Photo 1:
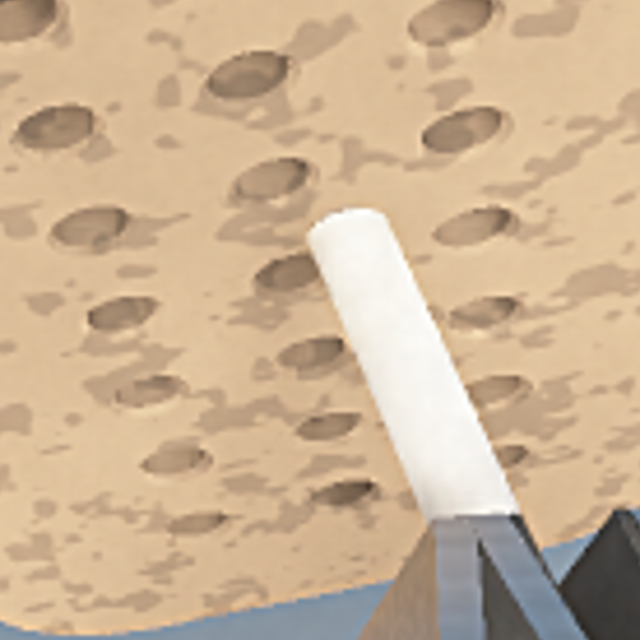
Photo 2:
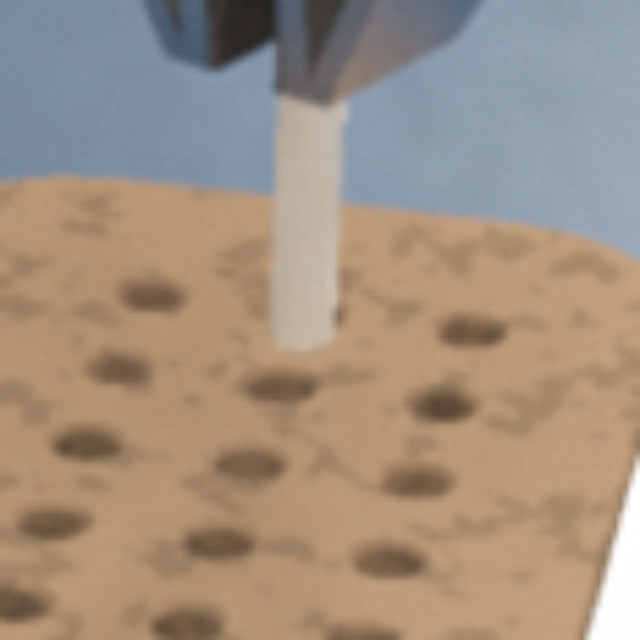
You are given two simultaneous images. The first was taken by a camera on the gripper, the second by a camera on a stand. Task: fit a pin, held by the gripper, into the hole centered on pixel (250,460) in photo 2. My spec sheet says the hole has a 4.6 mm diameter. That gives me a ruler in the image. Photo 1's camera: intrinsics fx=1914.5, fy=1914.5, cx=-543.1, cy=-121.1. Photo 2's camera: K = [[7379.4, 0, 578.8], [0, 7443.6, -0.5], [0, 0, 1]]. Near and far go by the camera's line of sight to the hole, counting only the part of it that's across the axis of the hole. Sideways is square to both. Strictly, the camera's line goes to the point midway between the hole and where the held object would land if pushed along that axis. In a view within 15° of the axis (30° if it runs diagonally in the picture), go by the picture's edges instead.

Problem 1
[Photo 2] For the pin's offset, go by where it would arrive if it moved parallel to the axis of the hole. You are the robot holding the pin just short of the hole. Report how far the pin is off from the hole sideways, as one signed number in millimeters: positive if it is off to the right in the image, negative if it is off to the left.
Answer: +3 mm
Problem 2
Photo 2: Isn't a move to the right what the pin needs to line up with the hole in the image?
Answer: No
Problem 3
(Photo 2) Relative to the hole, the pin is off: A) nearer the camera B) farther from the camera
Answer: B
